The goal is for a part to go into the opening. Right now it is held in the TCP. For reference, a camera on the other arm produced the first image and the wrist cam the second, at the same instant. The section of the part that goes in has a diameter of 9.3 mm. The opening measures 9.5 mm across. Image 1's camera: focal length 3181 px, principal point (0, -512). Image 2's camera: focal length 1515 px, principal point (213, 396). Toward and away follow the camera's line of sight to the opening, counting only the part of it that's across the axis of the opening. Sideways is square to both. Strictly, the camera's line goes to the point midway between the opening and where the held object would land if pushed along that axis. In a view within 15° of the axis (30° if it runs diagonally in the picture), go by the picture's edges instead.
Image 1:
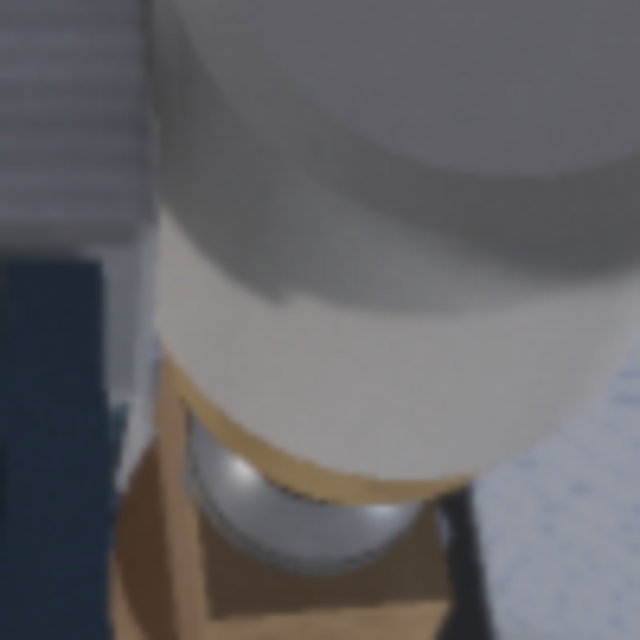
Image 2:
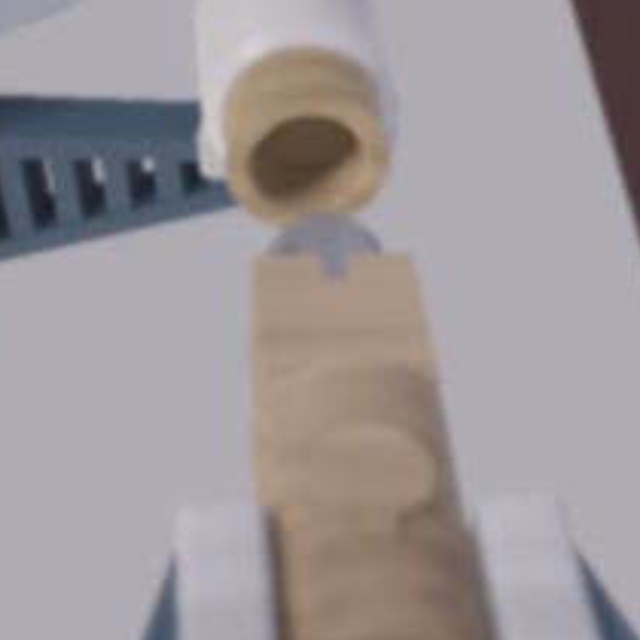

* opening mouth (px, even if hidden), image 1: (358, 298)
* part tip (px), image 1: (325, 400)
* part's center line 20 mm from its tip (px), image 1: (276, 549)
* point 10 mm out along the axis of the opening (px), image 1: (327, 390)
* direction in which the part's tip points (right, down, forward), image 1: [0.02, -0.55, -0.84]
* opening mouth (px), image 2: (308, 165)
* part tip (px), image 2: (321, 249)
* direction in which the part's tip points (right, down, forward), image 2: [-0.04, -0.70, 0.71]
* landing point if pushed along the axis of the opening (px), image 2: (307, 164)
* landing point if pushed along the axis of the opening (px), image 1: (360, 299)
